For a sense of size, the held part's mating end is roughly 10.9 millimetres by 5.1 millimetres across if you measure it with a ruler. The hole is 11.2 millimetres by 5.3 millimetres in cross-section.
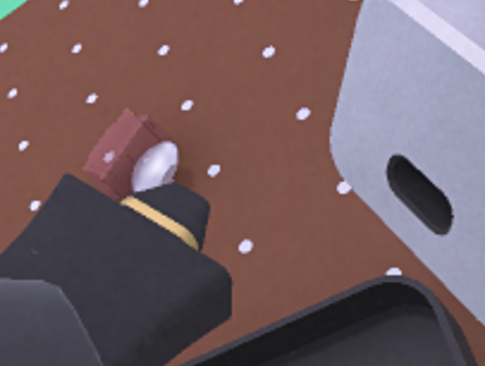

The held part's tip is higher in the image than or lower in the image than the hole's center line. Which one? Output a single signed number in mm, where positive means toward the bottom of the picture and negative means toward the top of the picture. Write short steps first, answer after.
Tip at (190, 197), hole at (418, 193)
Gap along the axis ≈ 30.7 mm
Pushed straight in, it lands at (396, 142)
Its miss has a component of 55.4 px toward the top of the picture
Scale that way ≈ 7.96 px/mm
Offset = 55.4 / 7.96 = 7.0 mm
Answer: -7.0
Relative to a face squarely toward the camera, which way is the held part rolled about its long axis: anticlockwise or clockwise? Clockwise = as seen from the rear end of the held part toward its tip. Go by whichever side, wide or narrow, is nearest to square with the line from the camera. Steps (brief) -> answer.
Across its tip, its midline runs from (171, 186) to (210, 208)
Square to the camera, that would run from (173, 179) to (207, 214)
So it's rolled about 28° anticlockwise
Answer: anticlockwise
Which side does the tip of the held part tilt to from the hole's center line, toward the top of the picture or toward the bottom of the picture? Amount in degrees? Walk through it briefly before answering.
Tip at (190, 197)
10 mm back along its center line: (139, 247)
If it were straight, that would be at (116, 216)
The difference has a component of 36.1 px toward the bottom of the picture
At about 8.7 px/mm, that's 36.1 / 8.7 = 4.1 mm
Its rear end leans asin(4.1 / 10) = 24° that way, so its tip points toward the top of the picture
Answer: 24 degrees up
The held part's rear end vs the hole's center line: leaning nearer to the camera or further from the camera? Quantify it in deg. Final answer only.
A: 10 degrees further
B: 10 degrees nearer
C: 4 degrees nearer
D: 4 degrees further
B
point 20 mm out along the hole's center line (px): (286, 231)
